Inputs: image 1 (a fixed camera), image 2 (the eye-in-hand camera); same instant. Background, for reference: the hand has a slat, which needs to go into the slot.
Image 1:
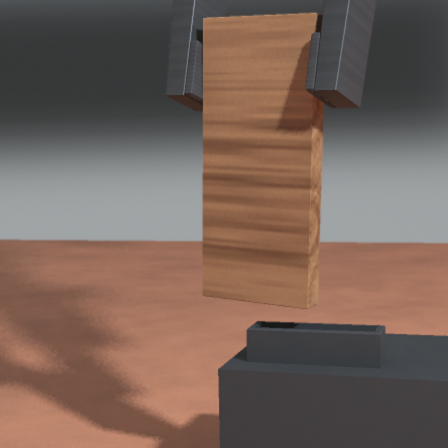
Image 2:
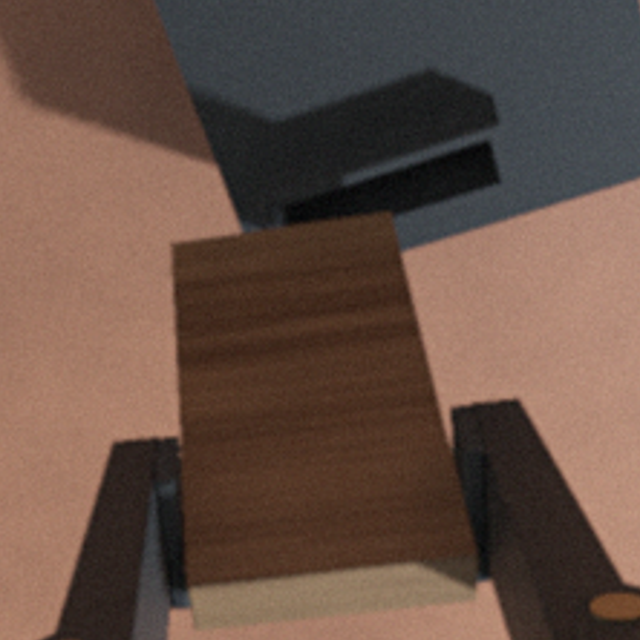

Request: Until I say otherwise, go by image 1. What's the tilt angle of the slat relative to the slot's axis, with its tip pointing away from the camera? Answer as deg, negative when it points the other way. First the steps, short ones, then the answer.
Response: If it were straight, the slat would be seen about 80° from end-on
It's seen about 77° from end-on
Its back end leans 80 - 77 = 3° toward the camera, so its tip points away from the camera
Answer: 3
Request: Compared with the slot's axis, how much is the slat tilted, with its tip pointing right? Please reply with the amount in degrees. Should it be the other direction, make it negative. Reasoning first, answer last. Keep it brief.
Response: Tip at (259, 300)
50 mm back along its center line: (261, 110)
If it were straight, that would be at (256, 111)
The difference has a component of 6.1 px right
At about 3.87 px/mm, that's 6.1 / 3.87 = 1.6 mm
Its back end leans asin(1.6 / 50) = 2° that way, so its tip points left
Answer: -2
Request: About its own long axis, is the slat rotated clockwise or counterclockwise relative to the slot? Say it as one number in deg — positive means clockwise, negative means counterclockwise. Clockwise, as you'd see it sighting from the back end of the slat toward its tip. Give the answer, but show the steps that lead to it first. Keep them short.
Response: Across its tip, its midline runs from (208, 293) to (312, 306)
Matched to the slot, that would run from (203, 296) to (316, 304)
So it's rolled about 13° clockwise
Answer: 13
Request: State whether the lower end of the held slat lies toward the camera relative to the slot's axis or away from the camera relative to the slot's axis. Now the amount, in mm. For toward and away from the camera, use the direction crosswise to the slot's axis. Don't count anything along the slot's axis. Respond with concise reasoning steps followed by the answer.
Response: Image 1: tip at (259, 300), slot at (315, 326)
Image 2: tip at (281, 248), slot at (386, 196)
Let g be the gap along the axis, d the offset away from image 1's camera, and s the offset to the right in image 1
s ≈ -15.0 mm
In image 1 it looks 7.2 mm out along the axis: 0.98 g + 0.2 d + 0.01 s = 7.2
In image 2 it looks 4.3 mm out along the axis: 0.47 g - 0.83 d - 0.31 s = 4.3
Solving: g = 6.6 mm, d = 4.2 mm
Answer: Away, 4.2 mm
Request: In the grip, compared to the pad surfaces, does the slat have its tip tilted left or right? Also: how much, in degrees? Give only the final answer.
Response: Left, 2 degrees
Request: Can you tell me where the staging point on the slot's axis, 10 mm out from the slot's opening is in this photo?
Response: (315, 289)
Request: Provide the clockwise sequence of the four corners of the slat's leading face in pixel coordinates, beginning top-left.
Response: (202, 296), (214, 291), (317, 304), (307, 309)
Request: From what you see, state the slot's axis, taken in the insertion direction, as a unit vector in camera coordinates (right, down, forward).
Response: [0.03, 0.99, 0.17]
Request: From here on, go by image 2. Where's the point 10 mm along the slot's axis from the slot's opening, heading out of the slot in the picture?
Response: (391, 230)
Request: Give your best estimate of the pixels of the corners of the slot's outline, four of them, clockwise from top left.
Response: (273, 209), (490, 138), (501, 183), (288, 250)
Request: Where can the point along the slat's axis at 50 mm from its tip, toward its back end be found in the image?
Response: (313, 463)
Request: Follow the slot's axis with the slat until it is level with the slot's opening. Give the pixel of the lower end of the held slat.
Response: (280, 225)
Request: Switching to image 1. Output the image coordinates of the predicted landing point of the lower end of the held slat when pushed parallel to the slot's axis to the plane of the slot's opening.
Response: (259, 324)
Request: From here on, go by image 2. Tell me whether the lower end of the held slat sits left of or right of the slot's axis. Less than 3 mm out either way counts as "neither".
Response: Left
